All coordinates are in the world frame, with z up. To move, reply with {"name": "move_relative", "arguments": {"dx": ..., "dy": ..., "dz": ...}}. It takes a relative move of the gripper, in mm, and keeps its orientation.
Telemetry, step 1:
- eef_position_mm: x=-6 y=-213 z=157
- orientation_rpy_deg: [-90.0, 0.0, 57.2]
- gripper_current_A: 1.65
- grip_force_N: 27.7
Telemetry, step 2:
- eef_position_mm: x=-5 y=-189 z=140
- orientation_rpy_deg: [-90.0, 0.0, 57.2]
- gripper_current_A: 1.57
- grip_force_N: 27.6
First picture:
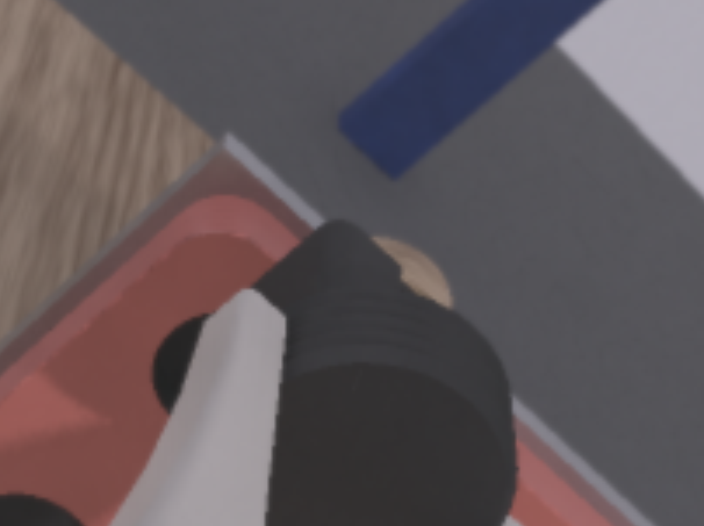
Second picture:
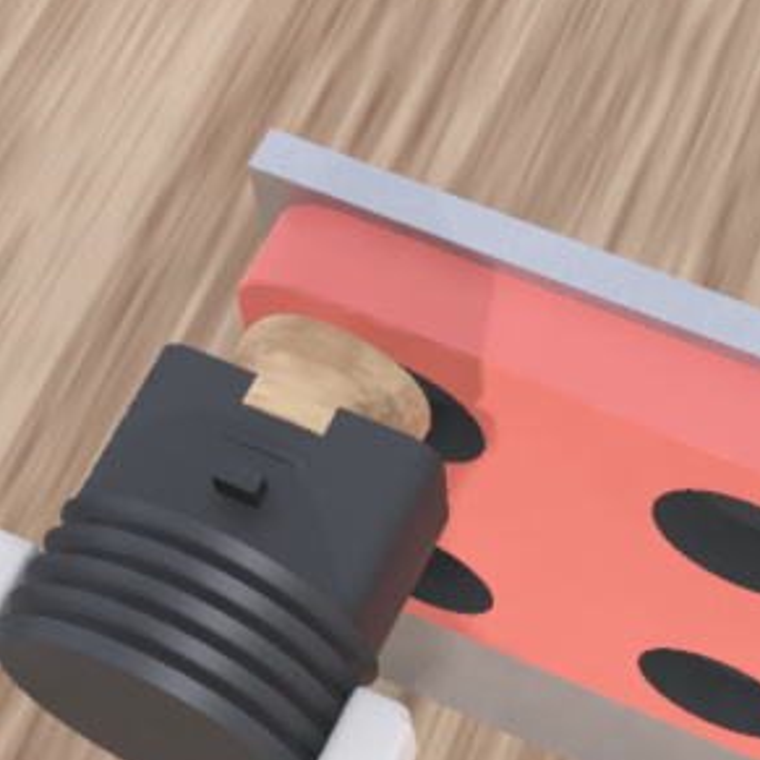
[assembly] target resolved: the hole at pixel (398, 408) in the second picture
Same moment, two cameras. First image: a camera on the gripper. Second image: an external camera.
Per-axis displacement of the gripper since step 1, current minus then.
x=1 y=24 z=-17
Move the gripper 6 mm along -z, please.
{"name": "move_relative", "arguments": {"dx": 0, "dy": 0, "dz": -6}}
